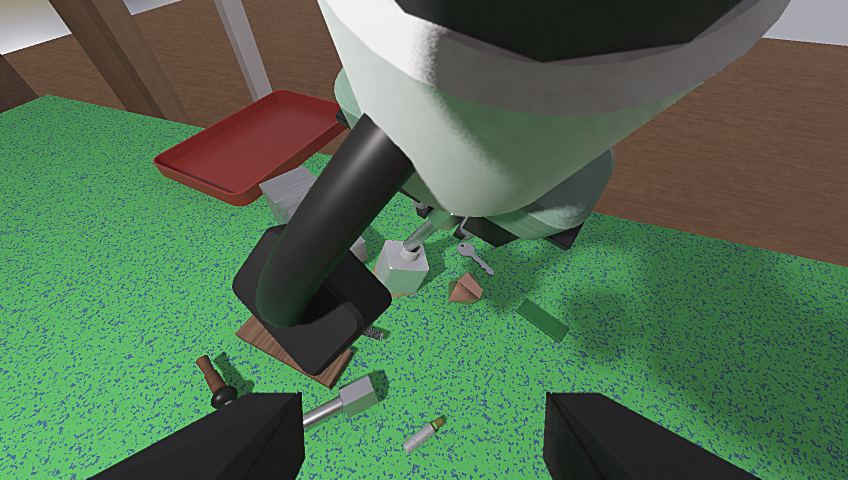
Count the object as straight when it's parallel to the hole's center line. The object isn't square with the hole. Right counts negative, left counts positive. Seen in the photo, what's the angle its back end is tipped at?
-13.1°
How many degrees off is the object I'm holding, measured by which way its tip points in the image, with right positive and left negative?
-13.1°
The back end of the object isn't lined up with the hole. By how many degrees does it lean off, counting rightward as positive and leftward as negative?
+13.1°
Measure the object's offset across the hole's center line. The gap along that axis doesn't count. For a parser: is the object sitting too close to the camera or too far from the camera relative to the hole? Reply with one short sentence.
It is too close to the camera.
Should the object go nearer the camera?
No
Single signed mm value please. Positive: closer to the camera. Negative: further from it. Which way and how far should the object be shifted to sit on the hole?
-2.4
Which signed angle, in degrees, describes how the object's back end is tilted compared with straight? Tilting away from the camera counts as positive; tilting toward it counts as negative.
-15.4°
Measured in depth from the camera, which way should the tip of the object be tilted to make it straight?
Toward the camera
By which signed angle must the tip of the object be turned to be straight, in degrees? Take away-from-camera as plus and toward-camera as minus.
-15.4°
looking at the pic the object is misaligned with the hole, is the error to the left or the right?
to the left
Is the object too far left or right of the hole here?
left
